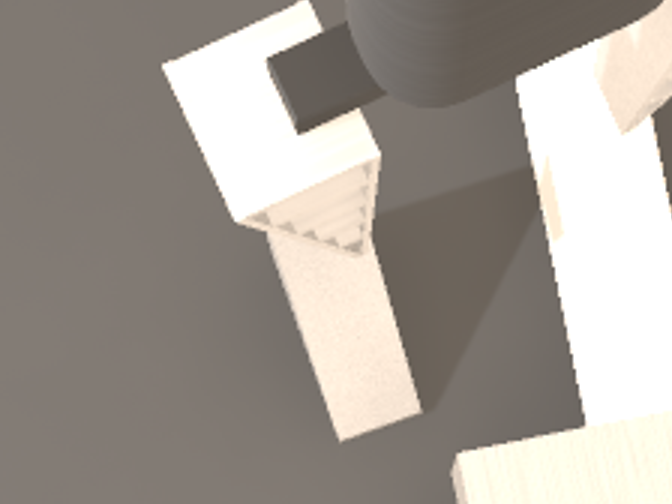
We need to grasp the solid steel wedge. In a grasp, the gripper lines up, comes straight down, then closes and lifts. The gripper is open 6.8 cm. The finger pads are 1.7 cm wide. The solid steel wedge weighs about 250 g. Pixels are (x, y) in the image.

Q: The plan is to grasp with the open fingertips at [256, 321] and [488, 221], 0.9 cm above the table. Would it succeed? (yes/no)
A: yes
